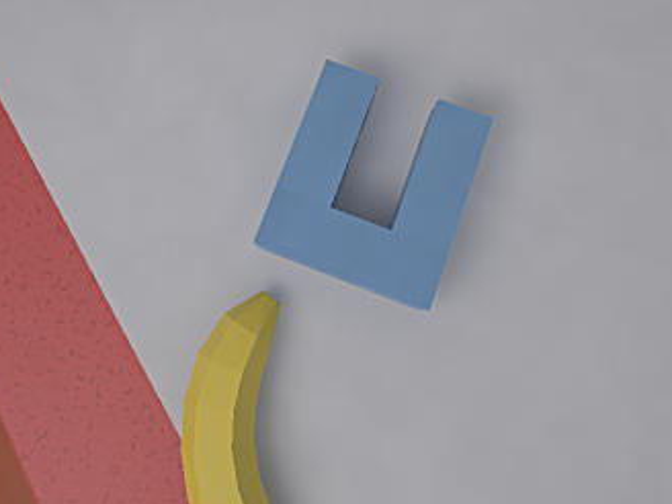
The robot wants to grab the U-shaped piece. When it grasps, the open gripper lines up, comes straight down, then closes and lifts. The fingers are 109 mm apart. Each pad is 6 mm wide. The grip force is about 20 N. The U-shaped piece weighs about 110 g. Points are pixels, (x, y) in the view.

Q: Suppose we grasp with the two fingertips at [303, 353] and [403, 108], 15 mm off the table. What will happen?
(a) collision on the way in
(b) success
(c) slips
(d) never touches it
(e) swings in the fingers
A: b
